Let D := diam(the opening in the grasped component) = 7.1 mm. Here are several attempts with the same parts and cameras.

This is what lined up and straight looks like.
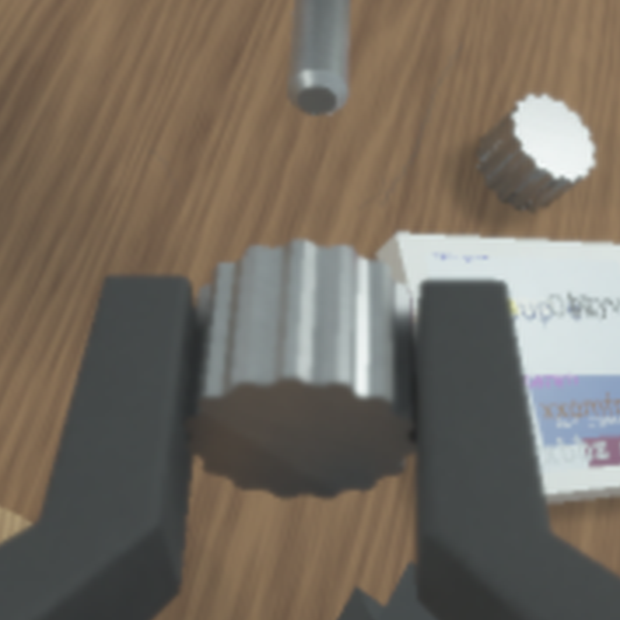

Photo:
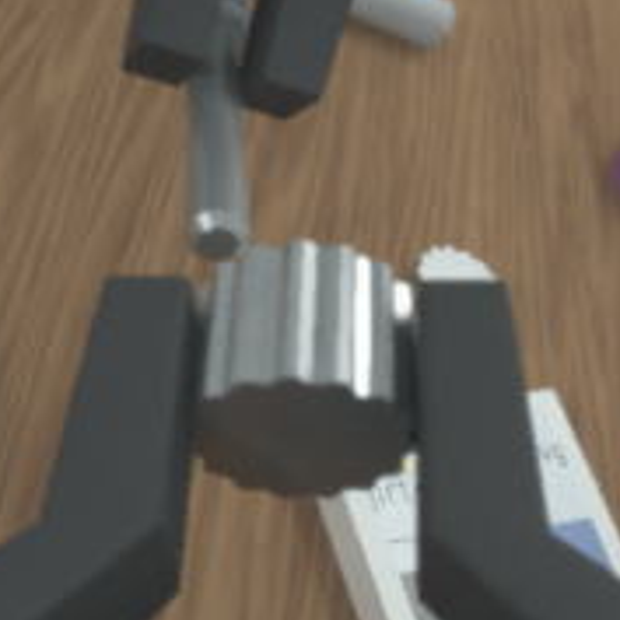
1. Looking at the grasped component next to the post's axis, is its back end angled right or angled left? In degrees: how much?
7° left
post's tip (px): (217, 244)

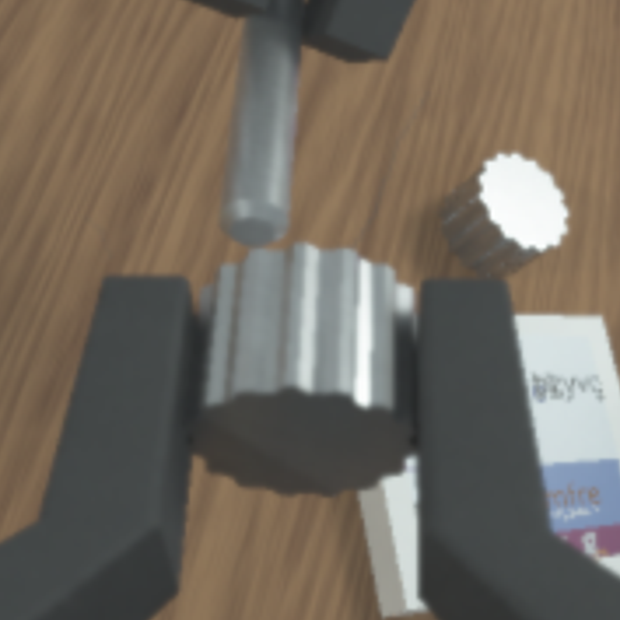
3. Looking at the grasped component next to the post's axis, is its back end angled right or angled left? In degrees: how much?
0°
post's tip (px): (252, 232)

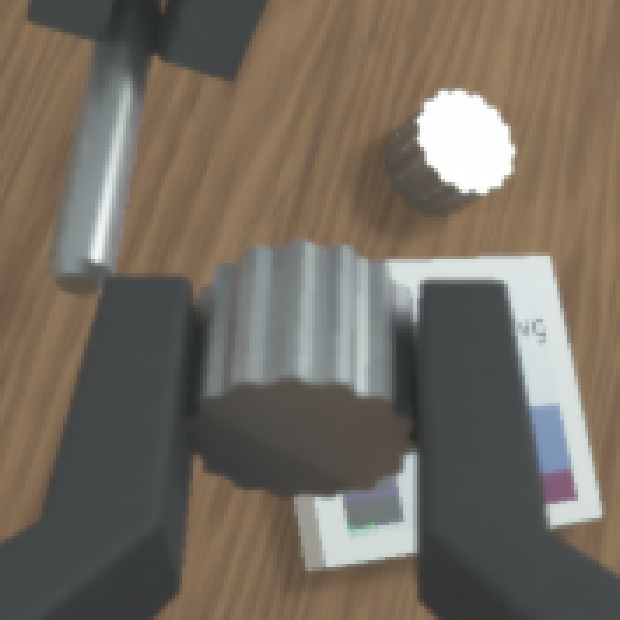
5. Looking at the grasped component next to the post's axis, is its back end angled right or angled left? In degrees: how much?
0°
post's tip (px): (78, 284)
